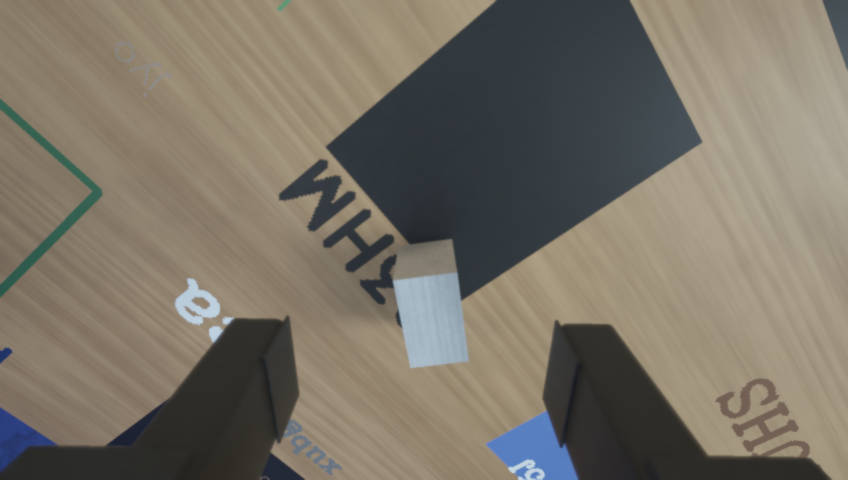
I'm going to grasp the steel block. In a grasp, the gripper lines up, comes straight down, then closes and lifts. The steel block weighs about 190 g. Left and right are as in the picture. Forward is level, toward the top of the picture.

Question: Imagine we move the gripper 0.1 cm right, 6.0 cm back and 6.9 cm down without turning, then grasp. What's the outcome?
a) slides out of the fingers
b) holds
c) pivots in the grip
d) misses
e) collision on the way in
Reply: d

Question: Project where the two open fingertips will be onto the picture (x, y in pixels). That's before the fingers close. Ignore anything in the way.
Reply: (361, 366) and (492, 368)

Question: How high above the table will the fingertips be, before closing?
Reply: 0.7 cm
